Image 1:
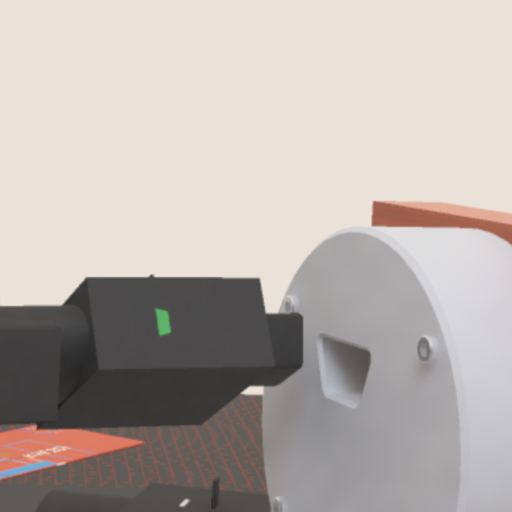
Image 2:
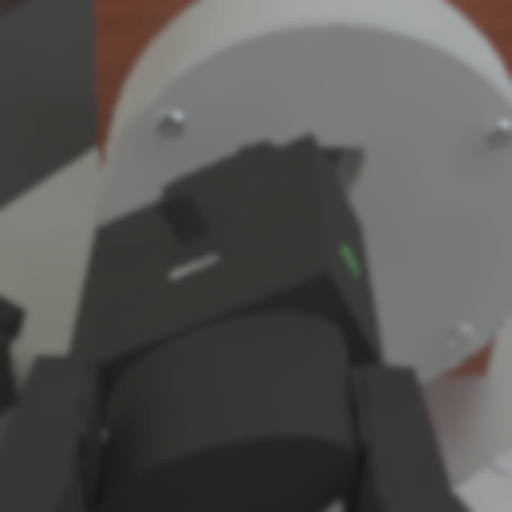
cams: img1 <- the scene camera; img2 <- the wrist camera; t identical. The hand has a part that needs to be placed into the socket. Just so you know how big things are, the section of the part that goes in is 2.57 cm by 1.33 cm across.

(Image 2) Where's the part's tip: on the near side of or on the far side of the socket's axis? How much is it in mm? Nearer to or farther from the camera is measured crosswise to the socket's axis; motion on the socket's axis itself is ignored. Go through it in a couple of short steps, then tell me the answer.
Image 2: tip at [229, 185], socket at [301, 178]
Image 1: tip at [286, 352], socket at [342, 371]
Let g be the gap along the axis, d the offset away from image 2's camera, and s the offset to the right in image 2
s ≈ -15.4 mm
In image 2 it looks 0.0 mm out along the axis: 0.5 g + 0.87 d + 0.06 s = 0.0
In image 1 it looks 14.1 mm out along the axis: 0.88 g + 0.05 d - 0.47 s = 14.1
Solving: g = 8.0 mm, d = -3.5 mm
=> 3.5 mm to the near side
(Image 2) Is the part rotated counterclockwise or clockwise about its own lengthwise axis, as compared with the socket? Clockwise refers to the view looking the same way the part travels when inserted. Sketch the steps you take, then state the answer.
Across its tip, its midline runs from [178, 207] to [281, 162]
Matched to the socket, that would run from [171, 183] to [286, 186]
So it's rolled about 29° counterclockwise
=> counterclockwise
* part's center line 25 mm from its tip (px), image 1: [197, 354]
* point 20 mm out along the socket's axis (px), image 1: [270, 373]
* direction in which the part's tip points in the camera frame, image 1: [0.91, 0.02, 0.41]
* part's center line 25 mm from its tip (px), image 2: [227, 252]
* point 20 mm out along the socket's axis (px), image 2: [306, 227]
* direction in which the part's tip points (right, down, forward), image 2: [0.04, -0.48, 0.88]
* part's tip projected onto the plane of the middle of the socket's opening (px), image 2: [229, 166]
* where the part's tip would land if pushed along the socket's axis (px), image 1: [313, 352]
